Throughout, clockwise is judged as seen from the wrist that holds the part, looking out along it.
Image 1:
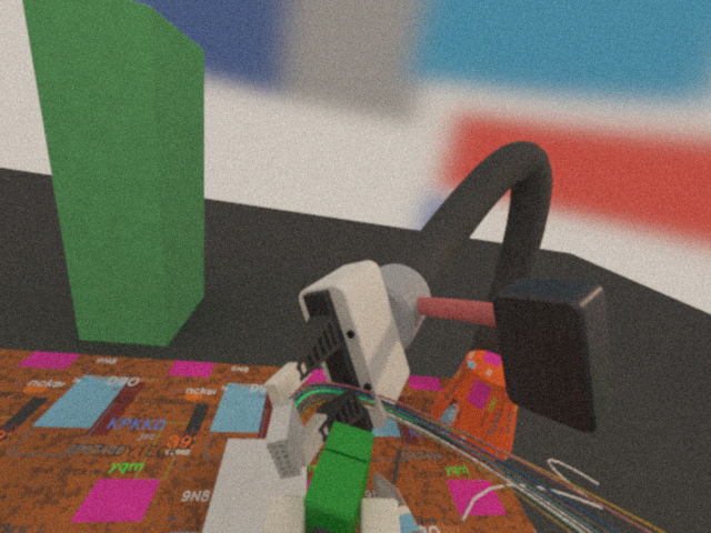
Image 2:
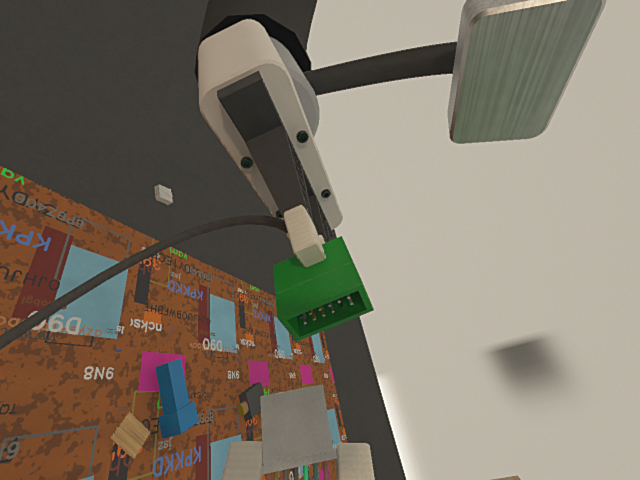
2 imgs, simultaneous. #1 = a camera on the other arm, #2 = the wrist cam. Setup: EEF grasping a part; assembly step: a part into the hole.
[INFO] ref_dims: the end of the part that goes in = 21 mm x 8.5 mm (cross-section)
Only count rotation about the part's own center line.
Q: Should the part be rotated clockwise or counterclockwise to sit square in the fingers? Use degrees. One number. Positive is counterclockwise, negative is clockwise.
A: -4
